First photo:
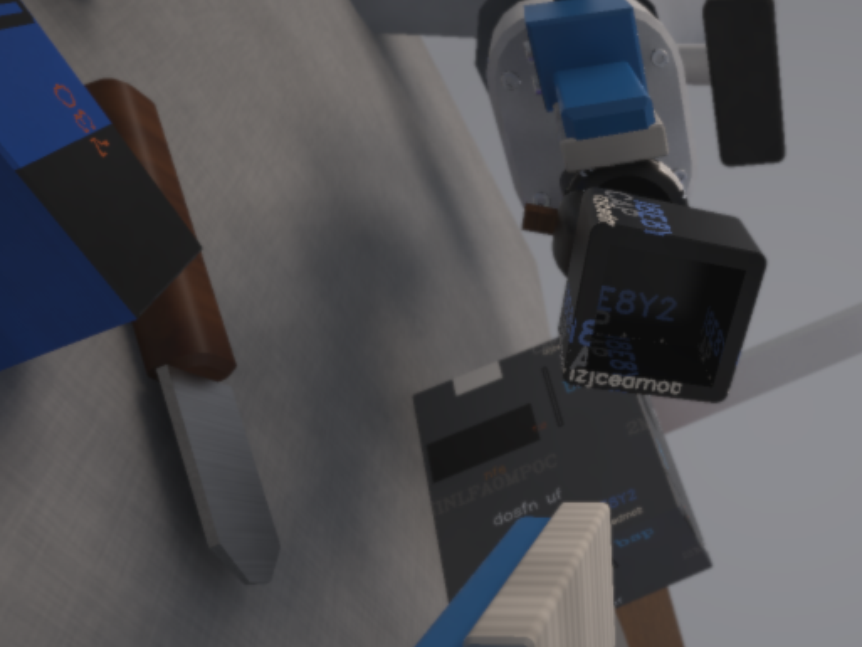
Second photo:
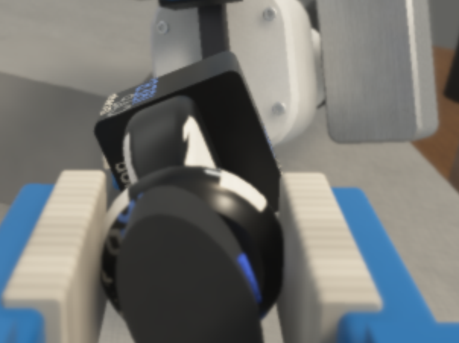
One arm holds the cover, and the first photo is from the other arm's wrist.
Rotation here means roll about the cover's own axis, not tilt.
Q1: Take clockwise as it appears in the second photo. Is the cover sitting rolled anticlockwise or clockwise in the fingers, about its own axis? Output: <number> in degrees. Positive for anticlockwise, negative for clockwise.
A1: 23
